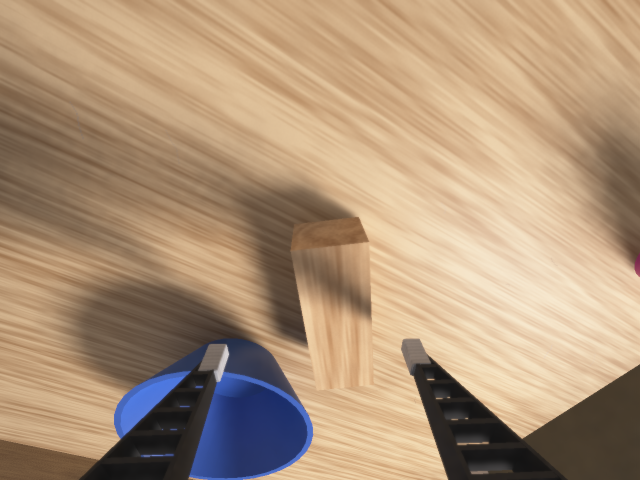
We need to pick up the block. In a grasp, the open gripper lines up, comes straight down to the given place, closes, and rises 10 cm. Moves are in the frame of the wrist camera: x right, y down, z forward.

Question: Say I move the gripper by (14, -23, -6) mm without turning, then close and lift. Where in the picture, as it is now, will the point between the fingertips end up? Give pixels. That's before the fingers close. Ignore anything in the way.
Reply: (344, 302)

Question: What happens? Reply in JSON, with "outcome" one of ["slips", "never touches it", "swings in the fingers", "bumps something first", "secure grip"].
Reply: {"outcome": "never touches it"}

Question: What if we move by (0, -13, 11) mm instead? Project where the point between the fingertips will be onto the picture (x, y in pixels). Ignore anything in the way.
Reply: (315, 314)

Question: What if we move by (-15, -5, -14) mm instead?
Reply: (282, 346)
